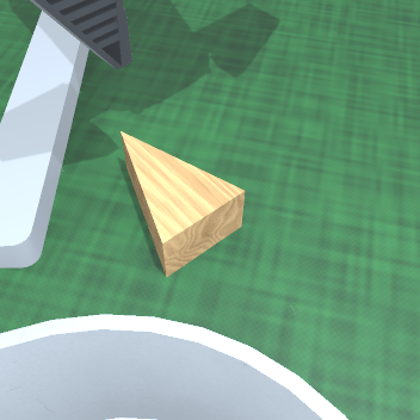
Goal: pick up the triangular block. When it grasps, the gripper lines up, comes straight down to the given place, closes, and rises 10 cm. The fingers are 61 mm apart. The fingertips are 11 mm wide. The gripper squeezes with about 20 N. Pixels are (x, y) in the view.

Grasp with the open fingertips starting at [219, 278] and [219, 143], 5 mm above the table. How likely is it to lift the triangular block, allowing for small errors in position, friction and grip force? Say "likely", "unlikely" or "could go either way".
could go either way
